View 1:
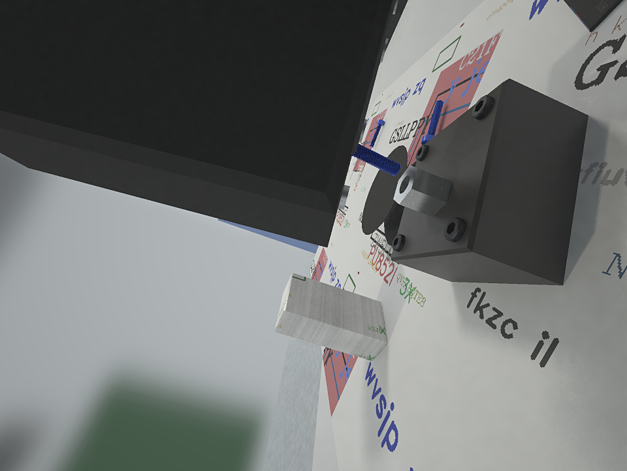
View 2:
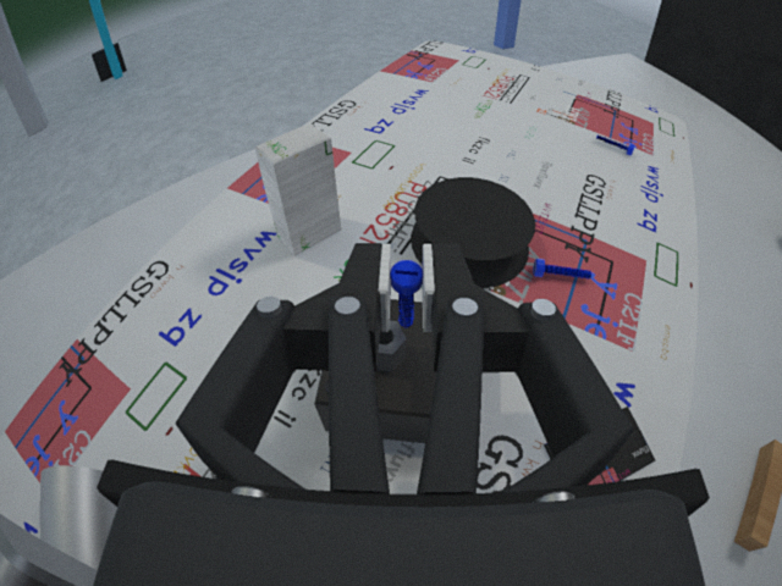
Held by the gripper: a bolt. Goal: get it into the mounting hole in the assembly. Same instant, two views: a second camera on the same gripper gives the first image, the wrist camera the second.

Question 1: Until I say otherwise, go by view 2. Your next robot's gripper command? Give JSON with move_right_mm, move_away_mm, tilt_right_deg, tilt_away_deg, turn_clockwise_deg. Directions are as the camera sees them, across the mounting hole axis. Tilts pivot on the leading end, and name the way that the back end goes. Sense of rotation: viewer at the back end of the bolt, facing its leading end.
{"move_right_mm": -6.0, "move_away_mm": -3.7, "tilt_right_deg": 1, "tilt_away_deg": 8, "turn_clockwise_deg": 0}
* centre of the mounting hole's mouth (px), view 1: [404, 184]
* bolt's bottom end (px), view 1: [396, 170]
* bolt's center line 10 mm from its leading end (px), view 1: [368, 156]
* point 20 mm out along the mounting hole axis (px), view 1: [339, 158]
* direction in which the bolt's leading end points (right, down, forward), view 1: [0.90, 0.34, 0.27]
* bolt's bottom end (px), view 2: [406, 321]
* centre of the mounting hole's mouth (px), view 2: [384, 336]
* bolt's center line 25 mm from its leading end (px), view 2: [406, 274]
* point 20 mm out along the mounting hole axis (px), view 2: [383, 292]
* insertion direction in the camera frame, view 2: [0.00, 0.60, 0.80]
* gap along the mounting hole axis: 1.7 mm
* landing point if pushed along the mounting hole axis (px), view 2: [405, 325]
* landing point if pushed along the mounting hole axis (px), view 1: [402, 172]
